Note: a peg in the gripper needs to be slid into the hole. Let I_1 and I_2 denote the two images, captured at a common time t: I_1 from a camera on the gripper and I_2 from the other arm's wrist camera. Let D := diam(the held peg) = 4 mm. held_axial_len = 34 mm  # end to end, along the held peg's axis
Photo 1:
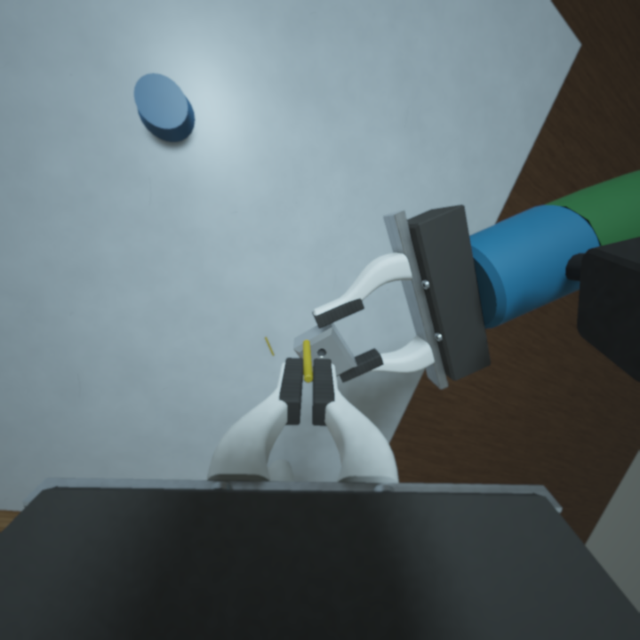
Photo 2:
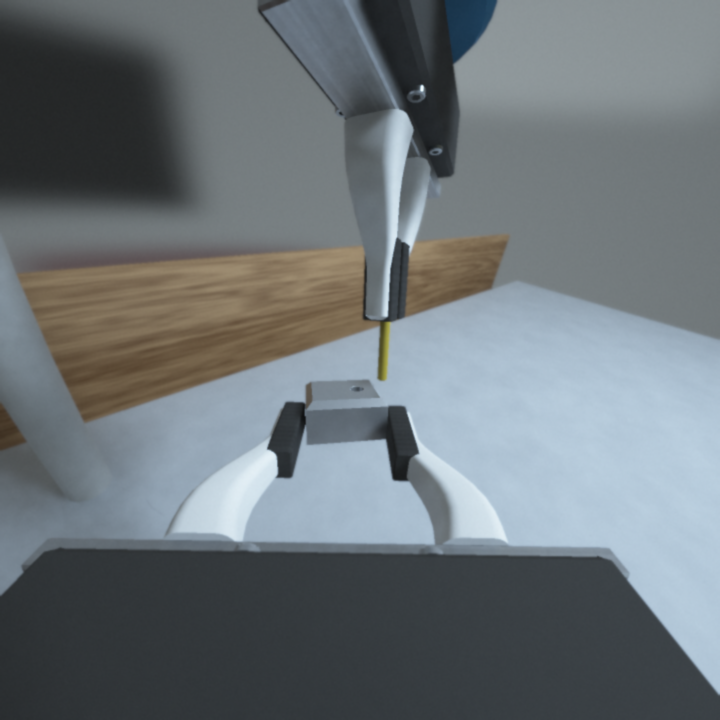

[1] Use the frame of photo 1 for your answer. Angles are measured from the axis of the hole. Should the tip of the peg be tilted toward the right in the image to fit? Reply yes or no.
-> yes
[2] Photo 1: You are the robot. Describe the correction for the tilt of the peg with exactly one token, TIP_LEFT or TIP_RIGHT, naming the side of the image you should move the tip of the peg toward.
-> TIP_RIGHT
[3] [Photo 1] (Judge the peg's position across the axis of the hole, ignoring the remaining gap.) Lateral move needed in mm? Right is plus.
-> 8.1 mm
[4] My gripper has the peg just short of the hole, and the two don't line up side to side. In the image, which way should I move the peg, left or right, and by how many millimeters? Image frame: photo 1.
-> Right, 8.1 mm
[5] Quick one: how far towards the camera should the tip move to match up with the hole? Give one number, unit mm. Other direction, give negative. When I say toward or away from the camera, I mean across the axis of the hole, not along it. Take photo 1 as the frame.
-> -8.2
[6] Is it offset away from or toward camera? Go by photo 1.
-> Toward
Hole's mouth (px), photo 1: x=321, y=352
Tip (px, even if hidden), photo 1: x=306, y=342
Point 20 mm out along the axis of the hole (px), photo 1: x=323, y=373
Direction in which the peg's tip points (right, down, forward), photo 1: [-0.07, -0.38, 0.92]
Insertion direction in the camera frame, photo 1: [-0.04, -0.38, 0.92]
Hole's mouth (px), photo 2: x=356, y=388
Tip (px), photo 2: x=381, y=379
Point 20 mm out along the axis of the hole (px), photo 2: x=358, y=339
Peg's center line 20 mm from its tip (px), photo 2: x=384, y=332
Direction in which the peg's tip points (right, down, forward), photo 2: [-0.03, 0.96, 0.29]
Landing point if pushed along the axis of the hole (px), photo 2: x=381, y=385
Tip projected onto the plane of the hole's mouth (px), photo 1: x=306, y=340
